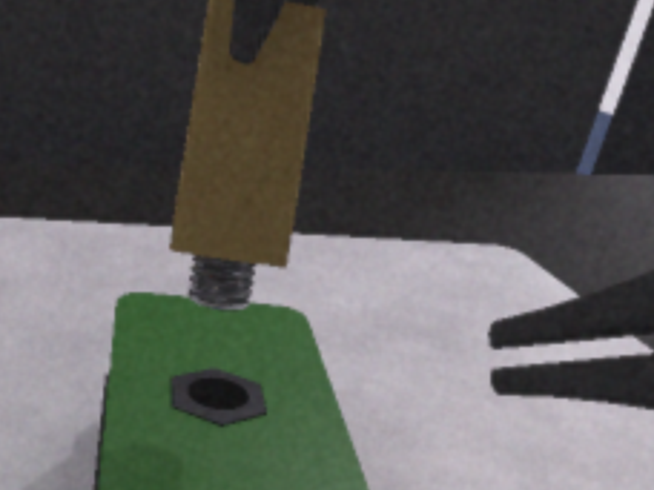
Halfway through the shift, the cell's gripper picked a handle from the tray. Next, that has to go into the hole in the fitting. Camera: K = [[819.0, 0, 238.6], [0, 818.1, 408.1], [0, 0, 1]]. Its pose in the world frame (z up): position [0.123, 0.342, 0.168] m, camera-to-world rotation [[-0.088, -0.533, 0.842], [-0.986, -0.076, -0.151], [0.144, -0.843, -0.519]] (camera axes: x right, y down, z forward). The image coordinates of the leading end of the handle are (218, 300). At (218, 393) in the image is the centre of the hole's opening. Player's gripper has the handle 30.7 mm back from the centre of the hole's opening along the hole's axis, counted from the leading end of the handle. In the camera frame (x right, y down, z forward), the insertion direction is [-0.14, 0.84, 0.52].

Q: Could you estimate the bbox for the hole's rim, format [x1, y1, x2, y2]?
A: [187, 377, 249, 410]

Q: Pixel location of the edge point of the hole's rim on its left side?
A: (187, 388)

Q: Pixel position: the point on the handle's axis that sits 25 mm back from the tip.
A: (234, 199)

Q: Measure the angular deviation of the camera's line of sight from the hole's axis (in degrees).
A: 60

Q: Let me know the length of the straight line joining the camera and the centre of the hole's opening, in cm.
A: 22.4 cm

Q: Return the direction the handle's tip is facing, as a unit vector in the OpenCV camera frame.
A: [-0.16, 0.89, 0.42]

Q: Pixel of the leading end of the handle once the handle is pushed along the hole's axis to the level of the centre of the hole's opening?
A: (203, 405)

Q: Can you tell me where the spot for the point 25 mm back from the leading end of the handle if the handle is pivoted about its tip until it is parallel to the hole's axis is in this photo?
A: (232, 201)

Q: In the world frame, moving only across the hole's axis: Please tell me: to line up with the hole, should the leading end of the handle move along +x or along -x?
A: +x

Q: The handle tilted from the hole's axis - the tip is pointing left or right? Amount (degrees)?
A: 1° left

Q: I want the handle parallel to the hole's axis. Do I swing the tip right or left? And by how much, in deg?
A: 1° right

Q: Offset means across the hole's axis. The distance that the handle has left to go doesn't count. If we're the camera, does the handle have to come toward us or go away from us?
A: away from us

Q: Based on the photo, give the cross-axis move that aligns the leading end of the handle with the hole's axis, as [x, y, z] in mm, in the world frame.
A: [7.1, -4.5, 0.0]

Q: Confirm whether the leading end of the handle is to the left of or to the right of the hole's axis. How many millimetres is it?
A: 3.5 mm left

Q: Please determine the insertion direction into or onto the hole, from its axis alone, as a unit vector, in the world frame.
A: [0.00, 0.00, -1.00]

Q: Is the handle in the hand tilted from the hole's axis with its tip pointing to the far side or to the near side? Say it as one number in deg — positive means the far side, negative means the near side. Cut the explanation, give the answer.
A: -6

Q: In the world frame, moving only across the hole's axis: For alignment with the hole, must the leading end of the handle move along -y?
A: yes
